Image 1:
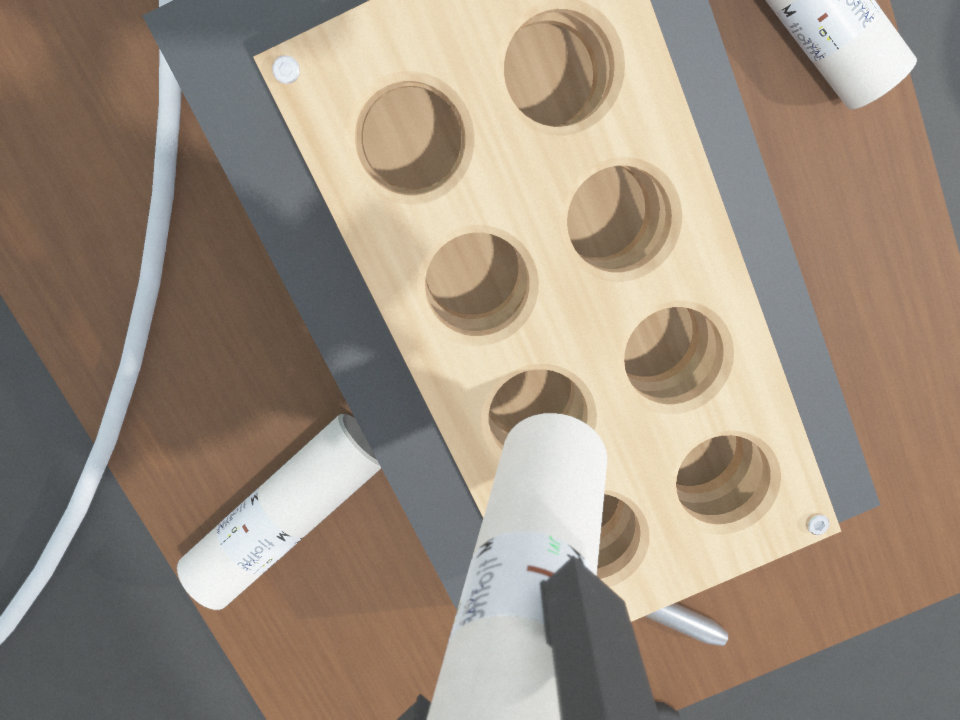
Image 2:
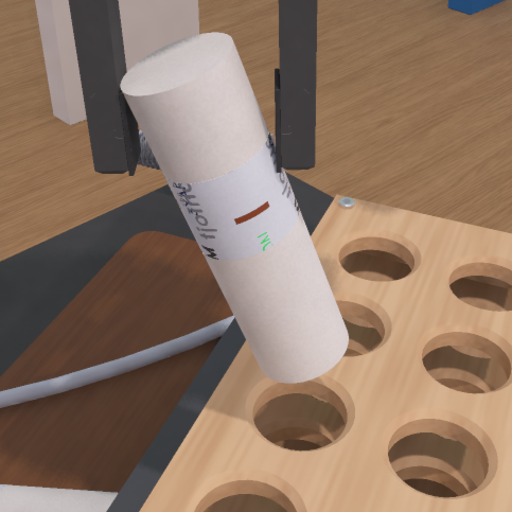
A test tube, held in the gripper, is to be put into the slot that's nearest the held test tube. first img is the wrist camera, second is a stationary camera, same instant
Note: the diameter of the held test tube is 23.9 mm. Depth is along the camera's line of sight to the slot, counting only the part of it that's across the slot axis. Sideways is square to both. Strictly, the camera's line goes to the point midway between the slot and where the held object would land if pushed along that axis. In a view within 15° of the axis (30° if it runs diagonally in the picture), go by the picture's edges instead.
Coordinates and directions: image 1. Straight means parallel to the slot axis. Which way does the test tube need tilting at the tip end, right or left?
Left
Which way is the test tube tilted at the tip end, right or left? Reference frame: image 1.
Right
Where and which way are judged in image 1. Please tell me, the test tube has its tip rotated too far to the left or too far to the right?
Too far to the right.
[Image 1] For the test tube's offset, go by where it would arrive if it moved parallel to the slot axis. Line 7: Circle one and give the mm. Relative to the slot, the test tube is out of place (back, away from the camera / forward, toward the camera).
Back, away from the camera, 0.8 mm
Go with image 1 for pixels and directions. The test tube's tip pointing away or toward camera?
toward
